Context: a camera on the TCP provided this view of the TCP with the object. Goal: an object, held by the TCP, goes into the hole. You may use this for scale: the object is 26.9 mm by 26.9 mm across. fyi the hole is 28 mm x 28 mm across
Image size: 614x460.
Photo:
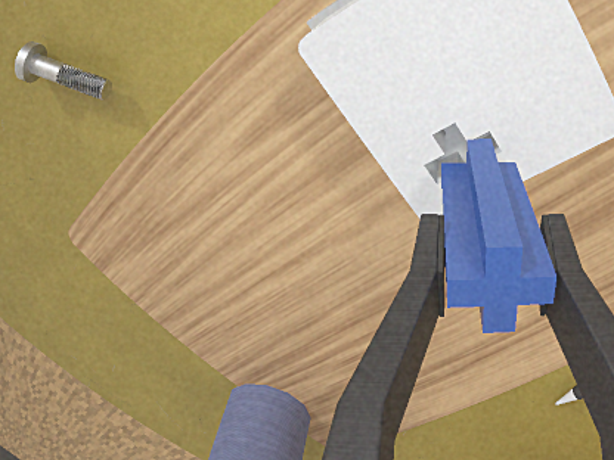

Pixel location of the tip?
(478, 173)

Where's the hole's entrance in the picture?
(462, 158)

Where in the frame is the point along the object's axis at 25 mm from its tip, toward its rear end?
(484, 206)

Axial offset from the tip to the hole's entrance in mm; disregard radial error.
7.2 mm

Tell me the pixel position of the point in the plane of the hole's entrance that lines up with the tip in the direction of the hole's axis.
(477, 164)

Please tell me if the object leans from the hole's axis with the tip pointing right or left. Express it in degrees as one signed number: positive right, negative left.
-3

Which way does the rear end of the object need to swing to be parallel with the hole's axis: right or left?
left

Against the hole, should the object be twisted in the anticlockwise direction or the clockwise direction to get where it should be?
anticlockwise

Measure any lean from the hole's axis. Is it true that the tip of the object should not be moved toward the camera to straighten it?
No

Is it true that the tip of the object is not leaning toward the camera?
Yes

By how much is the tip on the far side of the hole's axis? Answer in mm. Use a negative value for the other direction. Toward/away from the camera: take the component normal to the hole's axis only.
2.8
